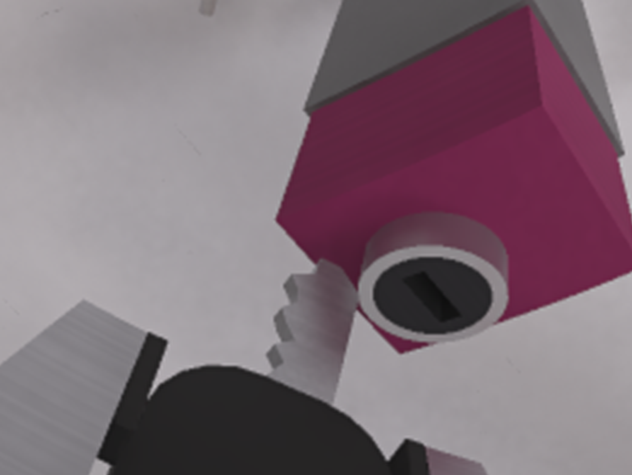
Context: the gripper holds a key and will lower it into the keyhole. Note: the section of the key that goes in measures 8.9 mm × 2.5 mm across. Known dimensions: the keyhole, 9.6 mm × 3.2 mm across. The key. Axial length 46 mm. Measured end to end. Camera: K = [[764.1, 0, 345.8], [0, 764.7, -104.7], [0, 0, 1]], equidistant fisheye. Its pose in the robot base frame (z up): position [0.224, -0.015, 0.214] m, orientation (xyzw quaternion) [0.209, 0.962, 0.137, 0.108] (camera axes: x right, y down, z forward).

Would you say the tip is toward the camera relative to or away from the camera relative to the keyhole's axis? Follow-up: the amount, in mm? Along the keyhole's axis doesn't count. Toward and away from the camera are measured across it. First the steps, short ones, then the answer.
Tip at (326, 268), keyhole at (432, 297)
Gap along the axis ≈ 0.2 mm
Pushed straight in, it lands at (327, 267)
Its miss has a component of 15.0 px toward the camera
Scale that way ≈ 5.34 px/mm
Offset = 15.0 / 5.34 = 2.8 mm
Final answer: toward, 2.8 mm
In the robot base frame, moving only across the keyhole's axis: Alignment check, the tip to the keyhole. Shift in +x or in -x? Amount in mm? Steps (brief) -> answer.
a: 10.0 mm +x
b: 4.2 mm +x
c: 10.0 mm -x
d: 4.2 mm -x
Move right ≈ 13.3 mm, along [-0.86, 0.51, 0.00]
Move away from the camera ≈ 2.8 mm, along [0.51, 0.86, 0.00]
x: 13.3 × -0.86 + 2.8 × 0.51 = -10.0 mm
Final answer: c
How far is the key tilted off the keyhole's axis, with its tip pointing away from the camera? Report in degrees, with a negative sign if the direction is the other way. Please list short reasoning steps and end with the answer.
If it were straight, the key would be seen about 47° from end-on
It's seen about 45° from end-on
Its rear end leans 47 - 45 = 2° toward the camera, so its tip points away from the camera
Final answer: 2
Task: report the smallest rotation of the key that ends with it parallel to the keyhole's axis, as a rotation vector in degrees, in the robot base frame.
[-2, 0, 0]
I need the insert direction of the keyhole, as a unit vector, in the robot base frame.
[0.00, 0.00, -1.00]
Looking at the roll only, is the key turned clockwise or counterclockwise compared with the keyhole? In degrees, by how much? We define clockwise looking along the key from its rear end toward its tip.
counterclockwise, 30°
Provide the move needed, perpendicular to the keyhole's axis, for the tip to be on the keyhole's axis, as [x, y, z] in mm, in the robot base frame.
[-10.0, 9.2, 0.0]
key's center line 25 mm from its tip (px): (277, 431)
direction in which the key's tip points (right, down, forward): [0.17, -0.28, 0.95]
